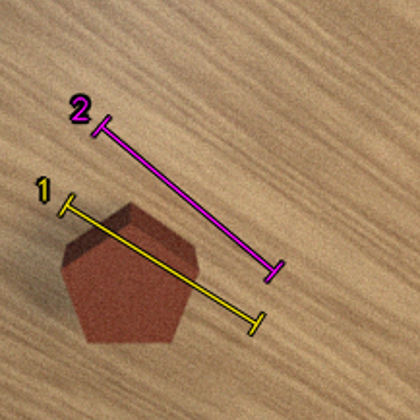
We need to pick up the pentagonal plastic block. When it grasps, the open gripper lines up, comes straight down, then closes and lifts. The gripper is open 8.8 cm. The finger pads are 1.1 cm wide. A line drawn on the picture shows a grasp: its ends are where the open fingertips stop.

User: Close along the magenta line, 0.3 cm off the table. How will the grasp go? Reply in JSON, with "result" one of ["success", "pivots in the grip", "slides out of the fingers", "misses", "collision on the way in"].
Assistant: {"result": "misses"}
